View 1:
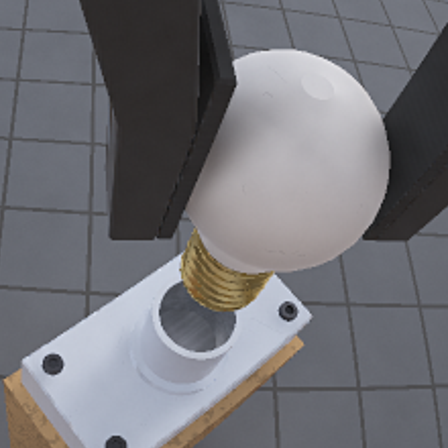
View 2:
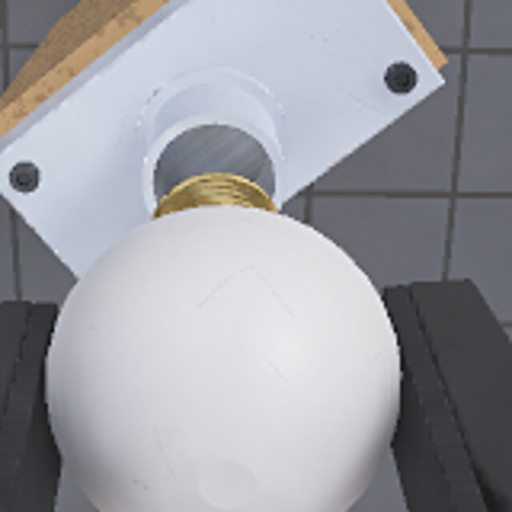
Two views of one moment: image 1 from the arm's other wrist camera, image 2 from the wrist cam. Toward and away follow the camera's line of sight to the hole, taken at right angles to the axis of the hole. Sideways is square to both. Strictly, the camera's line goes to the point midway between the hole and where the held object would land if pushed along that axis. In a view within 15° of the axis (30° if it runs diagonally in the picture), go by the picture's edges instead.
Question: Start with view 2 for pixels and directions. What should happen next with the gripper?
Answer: It's lined up and straight, so slide it straight in.
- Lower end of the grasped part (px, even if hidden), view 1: (220, 274)
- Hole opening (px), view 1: (197, 314)
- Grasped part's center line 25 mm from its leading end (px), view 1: (259, 204)
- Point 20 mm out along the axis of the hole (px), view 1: (221, 273)
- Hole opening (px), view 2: (214, 183)
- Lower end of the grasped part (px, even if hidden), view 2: (216, 233)
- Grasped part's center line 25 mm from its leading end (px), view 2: (220, 324)
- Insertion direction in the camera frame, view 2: [0.00, -0.33, 0.94]
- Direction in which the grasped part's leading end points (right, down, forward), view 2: [0.01, -0.33, 0.94]
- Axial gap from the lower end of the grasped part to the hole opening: 19.5 mm
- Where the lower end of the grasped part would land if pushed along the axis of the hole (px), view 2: (214, 182)
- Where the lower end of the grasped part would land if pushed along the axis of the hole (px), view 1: (198, 314)
